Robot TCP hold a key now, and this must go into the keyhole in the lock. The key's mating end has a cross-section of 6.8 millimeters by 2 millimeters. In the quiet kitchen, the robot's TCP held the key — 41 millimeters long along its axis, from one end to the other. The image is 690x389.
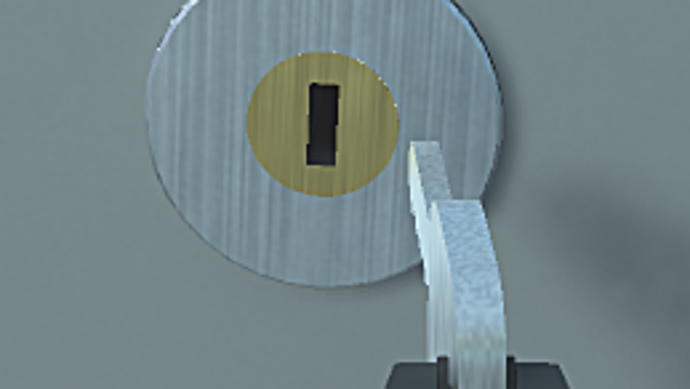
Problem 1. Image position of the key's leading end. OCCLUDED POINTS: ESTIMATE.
(421, 163)

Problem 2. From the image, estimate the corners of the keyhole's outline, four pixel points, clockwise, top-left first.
(309, 82), (339, 84), (335, 166), (306, 164)

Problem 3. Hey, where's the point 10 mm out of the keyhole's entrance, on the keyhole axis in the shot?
(313, 165)

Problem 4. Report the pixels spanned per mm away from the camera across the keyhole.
11.4

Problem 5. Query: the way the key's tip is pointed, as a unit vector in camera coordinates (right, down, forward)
[-0.11, -0.48, 0.87]

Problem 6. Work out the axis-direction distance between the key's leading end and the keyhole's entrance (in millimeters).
10.7 mm

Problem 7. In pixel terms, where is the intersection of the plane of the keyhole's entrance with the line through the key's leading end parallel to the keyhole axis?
(425, 120)

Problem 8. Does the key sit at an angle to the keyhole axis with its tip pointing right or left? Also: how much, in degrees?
left, 8.0°

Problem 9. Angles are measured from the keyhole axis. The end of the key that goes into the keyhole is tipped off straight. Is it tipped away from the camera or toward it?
toward

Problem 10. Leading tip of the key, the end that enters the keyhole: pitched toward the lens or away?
Toward the lens

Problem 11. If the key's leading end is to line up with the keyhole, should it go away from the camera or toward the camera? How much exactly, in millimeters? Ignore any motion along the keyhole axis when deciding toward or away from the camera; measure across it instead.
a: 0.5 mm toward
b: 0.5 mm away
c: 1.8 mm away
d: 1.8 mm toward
c

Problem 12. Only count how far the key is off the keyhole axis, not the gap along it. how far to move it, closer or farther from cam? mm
farther, 1.8 mm
